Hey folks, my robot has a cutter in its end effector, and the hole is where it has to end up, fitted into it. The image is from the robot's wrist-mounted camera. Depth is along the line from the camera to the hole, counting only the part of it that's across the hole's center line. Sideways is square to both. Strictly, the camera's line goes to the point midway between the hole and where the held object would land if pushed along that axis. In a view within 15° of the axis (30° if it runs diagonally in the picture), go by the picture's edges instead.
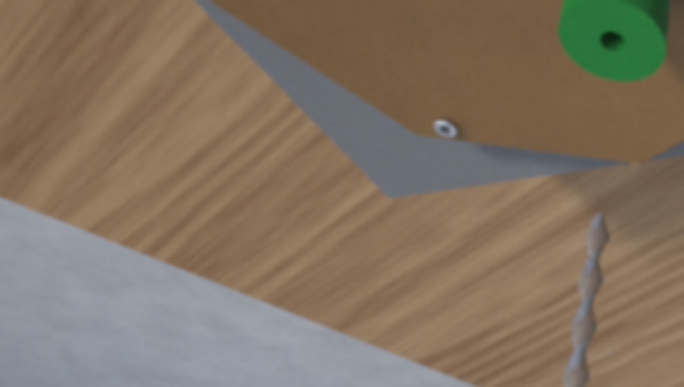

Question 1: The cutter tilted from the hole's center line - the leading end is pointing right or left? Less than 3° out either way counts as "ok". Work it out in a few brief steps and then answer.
Leading end at x=600, y=220
20 mm back along its center line: x=584, y=324
If it were straight, that would be at x=586, y=327
The difference has a component of 2.4 px left
At about 7.34 px/mm, that's 2.4 / 7.34 = 0.3 mm
Its back end leans asin(0.3 / 20) = 1° that way, so its leading end points right
So: ok
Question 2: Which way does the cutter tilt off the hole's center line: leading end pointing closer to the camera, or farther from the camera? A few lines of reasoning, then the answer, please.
If it were straight, the cutter would be seen about 52° from end-on
It's seen about 50° from end-on
Its back end leans 52 - 50 = 2° closer to the camera, so its leading end points farther from the camera
So: farther
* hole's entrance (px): x=613, y=41
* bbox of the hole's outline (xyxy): [599, 31, 626, 51]
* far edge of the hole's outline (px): x=611, y=51
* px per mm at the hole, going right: 6.0
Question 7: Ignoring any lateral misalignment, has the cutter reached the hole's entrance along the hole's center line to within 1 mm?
no
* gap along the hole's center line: 41.2 mm
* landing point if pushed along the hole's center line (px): x=623, y=41
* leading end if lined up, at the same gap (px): x=588, y=221
